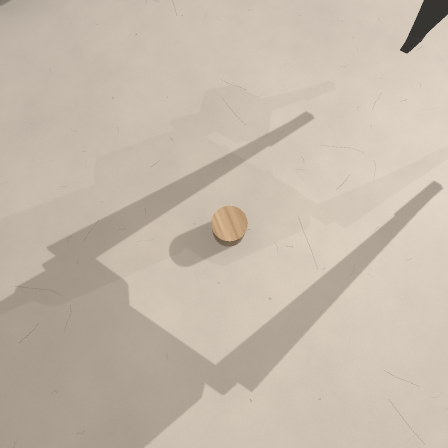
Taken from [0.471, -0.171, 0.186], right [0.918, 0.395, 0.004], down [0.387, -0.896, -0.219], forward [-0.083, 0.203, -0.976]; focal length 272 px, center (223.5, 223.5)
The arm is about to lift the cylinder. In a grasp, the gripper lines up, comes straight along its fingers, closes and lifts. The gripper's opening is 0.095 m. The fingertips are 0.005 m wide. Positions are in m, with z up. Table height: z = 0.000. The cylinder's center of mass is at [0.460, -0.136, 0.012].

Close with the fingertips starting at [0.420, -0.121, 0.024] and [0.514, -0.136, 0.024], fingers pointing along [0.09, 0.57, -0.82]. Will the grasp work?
No.
